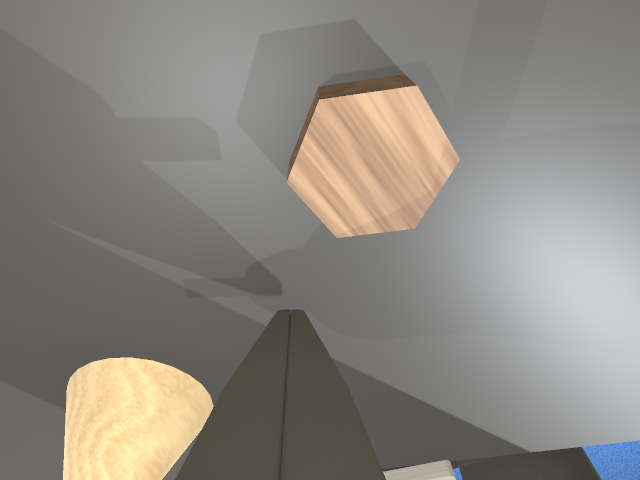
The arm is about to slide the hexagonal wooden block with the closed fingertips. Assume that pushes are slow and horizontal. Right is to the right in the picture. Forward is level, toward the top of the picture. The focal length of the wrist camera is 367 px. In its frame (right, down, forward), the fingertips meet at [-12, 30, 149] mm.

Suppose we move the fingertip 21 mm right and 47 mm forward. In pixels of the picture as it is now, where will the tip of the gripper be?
[346, 214]

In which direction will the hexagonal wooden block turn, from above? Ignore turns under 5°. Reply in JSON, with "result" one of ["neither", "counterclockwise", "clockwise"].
{"result": "neither"}

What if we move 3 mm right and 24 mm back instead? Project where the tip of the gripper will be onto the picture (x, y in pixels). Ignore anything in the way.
[299, 353]

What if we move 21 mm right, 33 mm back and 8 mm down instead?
[339, 352]
